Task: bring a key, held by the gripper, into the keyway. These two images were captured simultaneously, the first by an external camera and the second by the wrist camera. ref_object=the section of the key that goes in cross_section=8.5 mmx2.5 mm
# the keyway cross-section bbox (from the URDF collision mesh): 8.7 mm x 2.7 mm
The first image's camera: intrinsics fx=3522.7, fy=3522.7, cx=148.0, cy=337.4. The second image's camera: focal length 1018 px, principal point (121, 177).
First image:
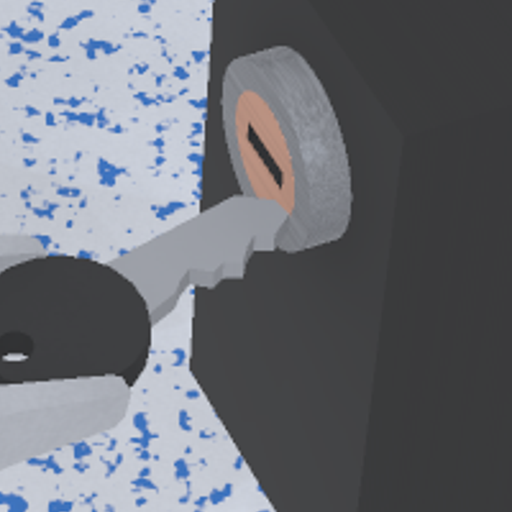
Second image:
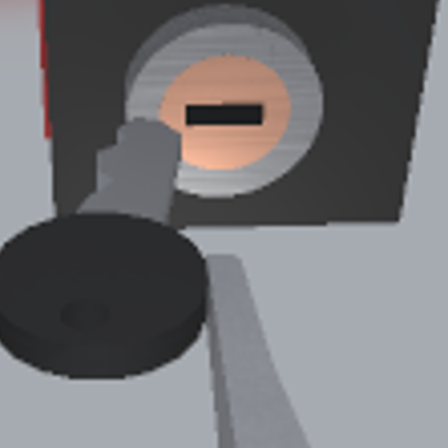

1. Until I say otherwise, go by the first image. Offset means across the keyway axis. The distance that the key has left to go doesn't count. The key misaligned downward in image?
Yes

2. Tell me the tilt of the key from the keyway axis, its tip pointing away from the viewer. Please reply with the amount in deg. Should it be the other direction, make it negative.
7

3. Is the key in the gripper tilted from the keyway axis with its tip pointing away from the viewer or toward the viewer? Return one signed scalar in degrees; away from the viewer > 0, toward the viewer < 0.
7

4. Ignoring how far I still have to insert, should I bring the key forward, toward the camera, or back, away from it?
I should bring it back.

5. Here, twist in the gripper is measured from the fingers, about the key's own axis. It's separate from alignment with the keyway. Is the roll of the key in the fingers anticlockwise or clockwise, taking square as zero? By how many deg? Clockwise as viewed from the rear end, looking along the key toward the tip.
0°

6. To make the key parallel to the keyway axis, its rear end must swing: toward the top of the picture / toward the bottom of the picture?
up

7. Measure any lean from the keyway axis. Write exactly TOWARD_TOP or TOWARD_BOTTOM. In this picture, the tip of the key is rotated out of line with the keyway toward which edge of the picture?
TOWARD_TOP
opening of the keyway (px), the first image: (265, 155)
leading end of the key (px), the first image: (281, 215)
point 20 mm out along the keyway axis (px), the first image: (95, 206)
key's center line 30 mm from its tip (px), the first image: (49, 339)
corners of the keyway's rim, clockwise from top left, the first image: (248, 120), (283, 173), (281, 191), (247, 138)
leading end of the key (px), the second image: (146, 128)
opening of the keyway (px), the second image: (224, 114)
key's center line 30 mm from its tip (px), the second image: (95, 299)
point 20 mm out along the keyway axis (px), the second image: (251, 219)
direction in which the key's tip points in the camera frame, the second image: [0.16, -0.51, 0.84]
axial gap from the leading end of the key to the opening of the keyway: 2.4 mm
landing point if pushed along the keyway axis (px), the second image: (144, 117)
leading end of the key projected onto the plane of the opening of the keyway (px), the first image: (301, 209)
